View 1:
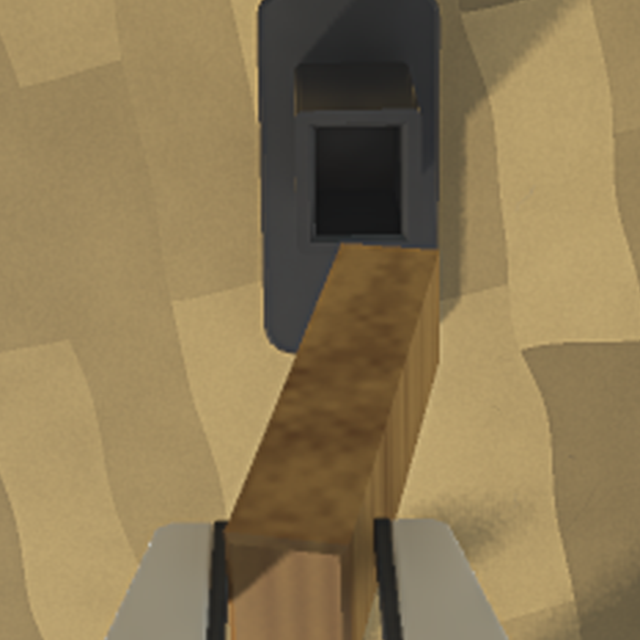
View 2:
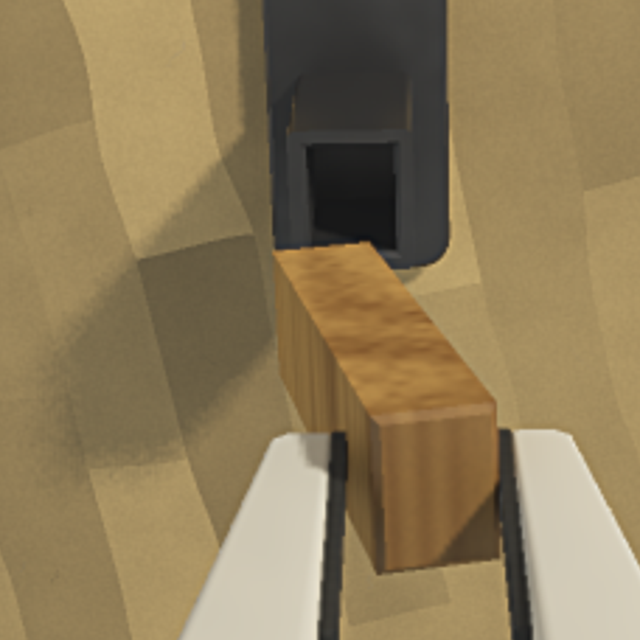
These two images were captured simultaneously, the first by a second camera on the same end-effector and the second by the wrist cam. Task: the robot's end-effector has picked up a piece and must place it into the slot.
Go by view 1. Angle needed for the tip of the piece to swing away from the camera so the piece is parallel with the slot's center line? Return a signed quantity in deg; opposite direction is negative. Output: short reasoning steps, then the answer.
Tip at (391, 300)
50 mm back along its center line: (315, 525)
If it were straight, that would be at (418, 476)
The difference has a component of 43.2 px farther from the camera
At about 8.3 px/mm, that's 43.2 / 8.3 = 5.2 mm
Its back end leans asin(5.2 / 50) = 6° that way, so its tip points closer to the camera
So: 6

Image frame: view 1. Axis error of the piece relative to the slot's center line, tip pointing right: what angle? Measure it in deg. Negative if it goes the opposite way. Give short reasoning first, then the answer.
Tip at (391, 300)
50 mm back along its center line: (315, 525)
If it were straight, that would be at (418, 476)
The difference has a component of 109.1 px left
At about 9.27 px/mm, that's 109.1 / 9.27 = 11.8 mm
Its back end leans asin(11.8 / 50) = 14° that way, so its tip points right
So: 14

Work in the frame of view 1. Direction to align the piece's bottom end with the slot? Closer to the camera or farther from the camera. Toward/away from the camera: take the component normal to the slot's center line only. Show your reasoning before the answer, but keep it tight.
View 1: tip at (391, 300), slot at (358, 183)
View 2: tip at (323, 306), slot at (351, 201)
Let g be the gap along the axis, d the offset away from view 1's camera, and s the offset to the right in view 1
s ≈ 2.4 mm
In view 1 it looks 15.9 mm out along the axis: 0.32 g + 0.95 d - 0.01 s = 15.9
In view 2 it looks 14.2 mm out along the axis: 0.37 g - 0.91 d + 0.2 s = 14.2
Solving: g = 42.8 mm, d = 2.3 mm
So: closer
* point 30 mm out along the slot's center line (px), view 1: (367, 251)
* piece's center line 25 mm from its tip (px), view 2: (360, 366)
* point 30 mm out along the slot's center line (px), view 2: (346, 281)
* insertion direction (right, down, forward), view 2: [0.02, -0.33, 0.94]
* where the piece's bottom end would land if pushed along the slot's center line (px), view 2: (333, 188)
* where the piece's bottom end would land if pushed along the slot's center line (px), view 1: (376, 195)
